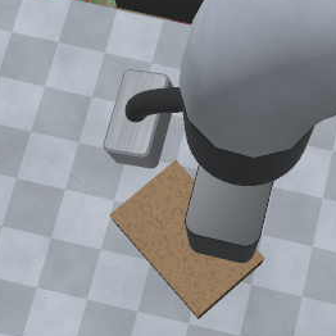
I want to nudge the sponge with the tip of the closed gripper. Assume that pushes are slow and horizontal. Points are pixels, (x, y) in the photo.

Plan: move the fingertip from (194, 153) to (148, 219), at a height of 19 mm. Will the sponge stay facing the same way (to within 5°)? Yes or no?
No

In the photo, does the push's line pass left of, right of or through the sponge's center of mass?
Left of it

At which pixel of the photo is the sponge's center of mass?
(187, 239)

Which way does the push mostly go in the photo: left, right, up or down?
down
